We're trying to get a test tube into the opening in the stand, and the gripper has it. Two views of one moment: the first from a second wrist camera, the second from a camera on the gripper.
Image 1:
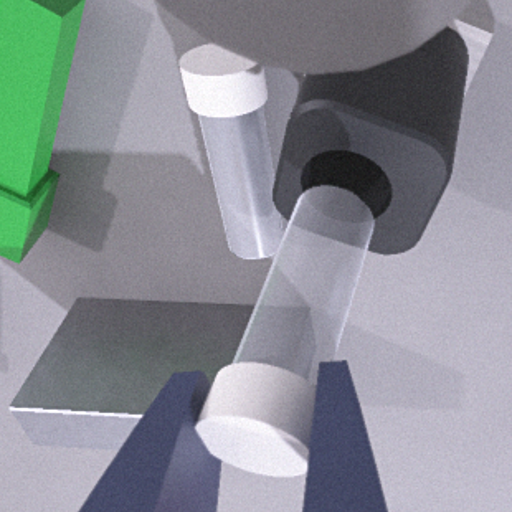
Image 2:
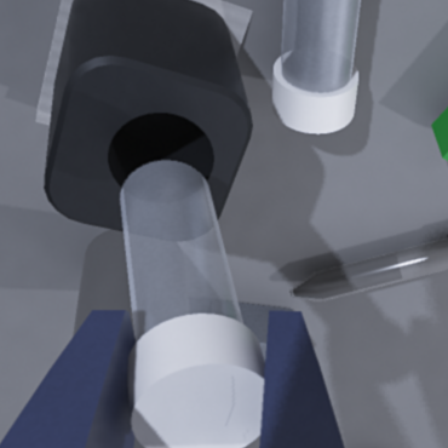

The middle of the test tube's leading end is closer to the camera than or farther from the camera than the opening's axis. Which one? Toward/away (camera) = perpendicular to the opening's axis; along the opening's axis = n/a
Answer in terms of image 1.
Closer

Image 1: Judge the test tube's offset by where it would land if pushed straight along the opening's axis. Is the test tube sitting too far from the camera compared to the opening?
No

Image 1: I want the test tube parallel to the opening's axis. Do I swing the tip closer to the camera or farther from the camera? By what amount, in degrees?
1 degree farther

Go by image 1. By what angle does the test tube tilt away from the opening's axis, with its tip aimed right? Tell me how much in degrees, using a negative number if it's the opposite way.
+3

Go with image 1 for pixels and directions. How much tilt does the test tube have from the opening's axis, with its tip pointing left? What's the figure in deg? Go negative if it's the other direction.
-3
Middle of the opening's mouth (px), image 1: (346, 188)
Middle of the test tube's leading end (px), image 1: (336, 213)
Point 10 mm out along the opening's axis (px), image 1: (336, 221)
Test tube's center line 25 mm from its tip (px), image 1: (302, 310)
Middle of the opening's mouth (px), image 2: (161, 159)
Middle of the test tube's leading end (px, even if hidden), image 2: (165, 195)
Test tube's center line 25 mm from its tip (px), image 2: (181, 283)
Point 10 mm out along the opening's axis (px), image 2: (164, 188)
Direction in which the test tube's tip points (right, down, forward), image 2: [-0.26, -0.64, 0.72]
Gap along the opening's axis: 9.6 mm
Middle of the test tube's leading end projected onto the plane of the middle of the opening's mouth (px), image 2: (162, 167)
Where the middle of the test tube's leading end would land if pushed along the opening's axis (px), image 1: (345, 181)

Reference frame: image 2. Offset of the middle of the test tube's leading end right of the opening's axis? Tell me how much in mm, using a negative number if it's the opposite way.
0.0
